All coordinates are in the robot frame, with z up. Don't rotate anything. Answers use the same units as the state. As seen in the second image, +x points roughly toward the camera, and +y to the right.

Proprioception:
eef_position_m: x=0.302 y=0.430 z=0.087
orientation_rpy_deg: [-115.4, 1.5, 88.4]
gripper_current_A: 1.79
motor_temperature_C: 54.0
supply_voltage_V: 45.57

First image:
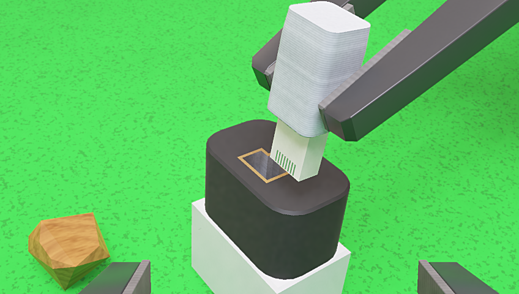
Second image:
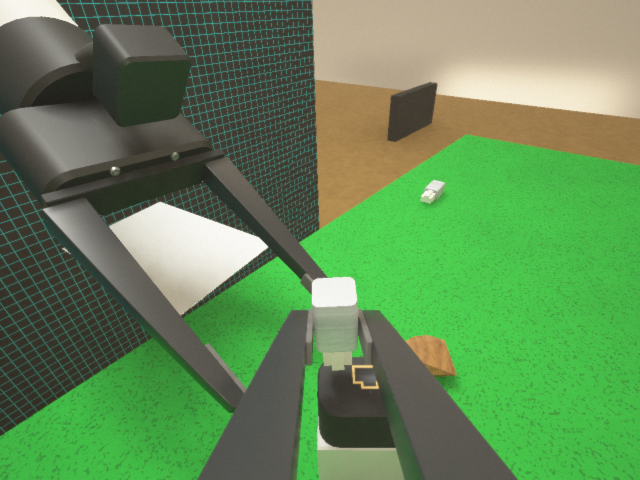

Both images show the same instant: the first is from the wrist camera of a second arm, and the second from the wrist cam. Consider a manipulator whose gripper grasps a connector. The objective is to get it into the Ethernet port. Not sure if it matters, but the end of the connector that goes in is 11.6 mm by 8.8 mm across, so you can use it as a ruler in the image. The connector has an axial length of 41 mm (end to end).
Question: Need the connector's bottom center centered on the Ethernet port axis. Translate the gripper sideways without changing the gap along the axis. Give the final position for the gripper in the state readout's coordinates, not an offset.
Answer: x=0.304 y=0.443 z=0.087
